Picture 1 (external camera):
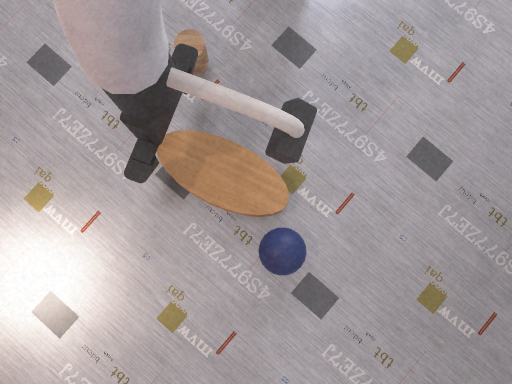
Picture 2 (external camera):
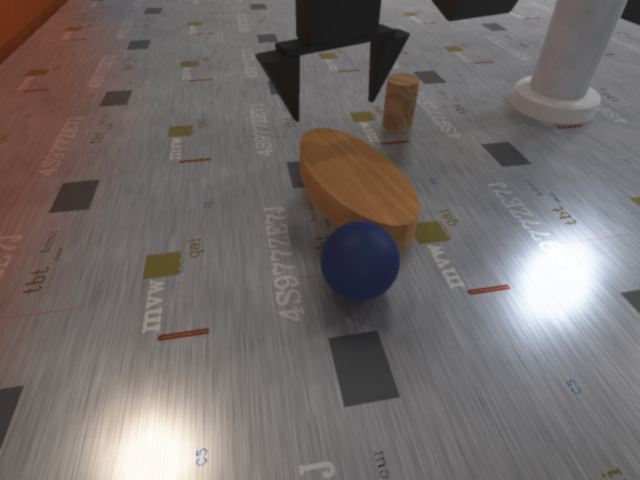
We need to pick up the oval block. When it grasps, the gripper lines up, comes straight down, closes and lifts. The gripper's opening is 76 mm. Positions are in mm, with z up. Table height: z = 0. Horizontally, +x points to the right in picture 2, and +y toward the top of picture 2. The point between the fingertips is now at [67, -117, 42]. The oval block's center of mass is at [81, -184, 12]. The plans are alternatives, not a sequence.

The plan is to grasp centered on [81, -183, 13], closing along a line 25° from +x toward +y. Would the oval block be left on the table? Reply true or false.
false

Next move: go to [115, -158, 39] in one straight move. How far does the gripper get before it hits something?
All the way

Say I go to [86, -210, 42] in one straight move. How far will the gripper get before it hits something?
All the way

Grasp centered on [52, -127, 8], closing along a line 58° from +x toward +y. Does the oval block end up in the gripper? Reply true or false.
false

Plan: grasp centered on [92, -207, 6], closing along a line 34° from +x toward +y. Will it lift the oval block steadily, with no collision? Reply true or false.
true

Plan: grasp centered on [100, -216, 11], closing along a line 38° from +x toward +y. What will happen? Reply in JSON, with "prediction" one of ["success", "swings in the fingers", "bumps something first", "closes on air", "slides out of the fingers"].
{"prediction": "success"}
